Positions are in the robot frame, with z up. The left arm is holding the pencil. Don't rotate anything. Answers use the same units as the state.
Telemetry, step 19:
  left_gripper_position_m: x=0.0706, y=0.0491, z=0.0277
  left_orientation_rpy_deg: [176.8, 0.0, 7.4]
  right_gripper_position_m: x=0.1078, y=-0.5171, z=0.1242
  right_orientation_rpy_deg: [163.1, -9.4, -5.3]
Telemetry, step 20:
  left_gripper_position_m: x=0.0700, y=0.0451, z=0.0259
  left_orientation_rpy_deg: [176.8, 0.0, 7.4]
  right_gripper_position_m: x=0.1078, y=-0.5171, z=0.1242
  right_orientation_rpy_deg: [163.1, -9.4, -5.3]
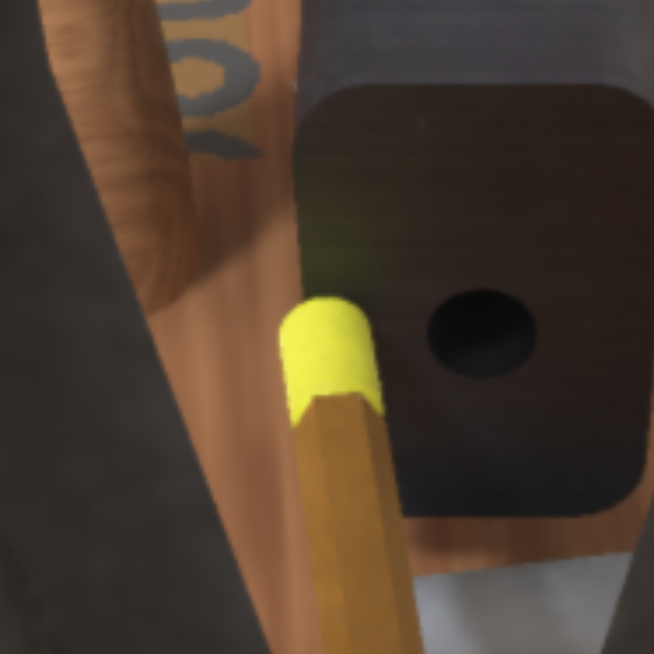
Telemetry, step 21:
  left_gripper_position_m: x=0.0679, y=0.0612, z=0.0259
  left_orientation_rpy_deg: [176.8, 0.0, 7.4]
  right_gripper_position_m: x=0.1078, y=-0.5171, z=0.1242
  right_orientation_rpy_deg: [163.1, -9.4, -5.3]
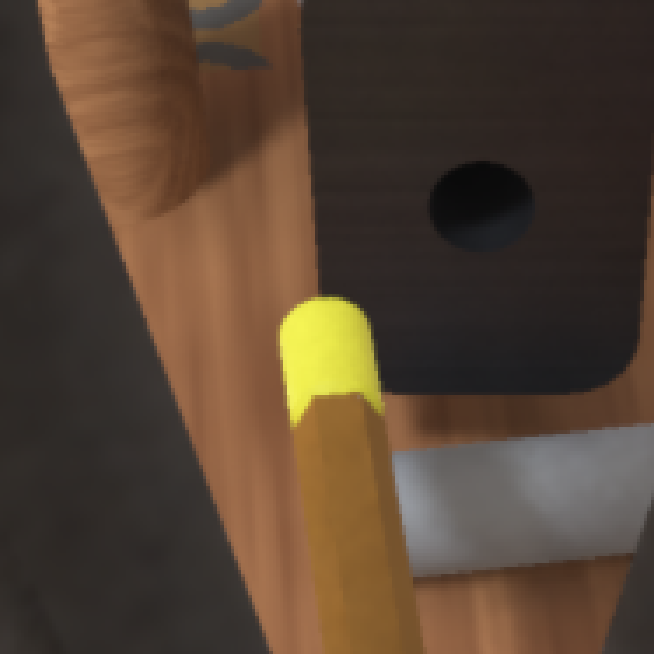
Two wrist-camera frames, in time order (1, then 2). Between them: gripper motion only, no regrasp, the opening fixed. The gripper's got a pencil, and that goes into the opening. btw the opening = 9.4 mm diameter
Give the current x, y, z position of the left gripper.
x=0.0679, y=0.0612, z=0.0259

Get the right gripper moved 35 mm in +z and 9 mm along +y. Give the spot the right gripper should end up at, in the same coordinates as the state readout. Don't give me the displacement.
x=0.1078, y=-0.5081, z=0.1592
